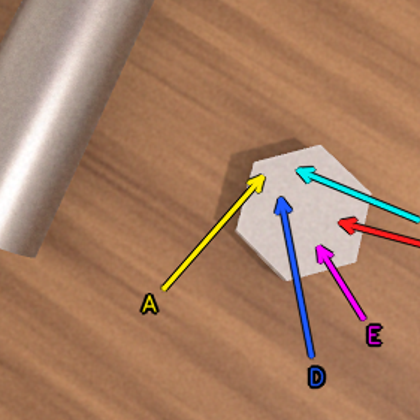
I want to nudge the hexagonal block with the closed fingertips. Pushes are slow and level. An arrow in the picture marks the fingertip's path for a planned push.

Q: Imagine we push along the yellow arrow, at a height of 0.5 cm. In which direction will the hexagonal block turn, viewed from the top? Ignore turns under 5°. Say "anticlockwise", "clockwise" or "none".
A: clockwise
